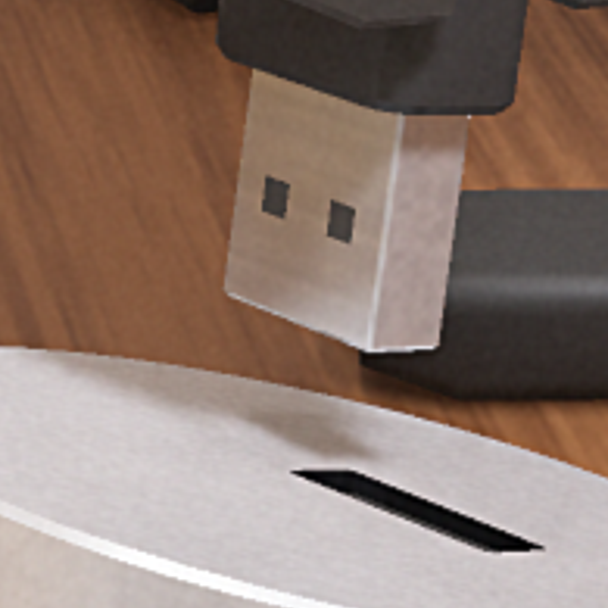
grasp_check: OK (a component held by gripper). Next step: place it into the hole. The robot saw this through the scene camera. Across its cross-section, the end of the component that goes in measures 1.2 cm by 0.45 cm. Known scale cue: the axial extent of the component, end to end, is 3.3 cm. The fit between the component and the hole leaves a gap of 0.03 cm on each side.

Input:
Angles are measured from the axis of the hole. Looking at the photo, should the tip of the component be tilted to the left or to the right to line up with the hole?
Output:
To the left.

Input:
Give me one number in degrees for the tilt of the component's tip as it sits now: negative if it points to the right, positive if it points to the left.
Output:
-6°

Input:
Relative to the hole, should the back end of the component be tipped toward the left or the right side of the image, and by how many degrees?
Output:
Toward the right side, 6 degrees

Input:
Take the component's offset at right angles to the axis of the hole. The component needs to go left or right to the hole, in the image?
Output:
Right

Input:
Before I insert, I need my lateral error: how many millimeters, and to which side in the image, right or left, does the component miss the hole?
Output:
6.4 mm, left

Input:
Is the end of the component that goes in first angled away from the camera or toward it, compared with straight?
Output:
away

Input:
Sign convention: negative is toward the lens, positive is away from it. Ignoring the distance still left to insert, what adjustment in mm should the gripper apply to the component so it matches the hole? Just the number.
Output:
-7.6
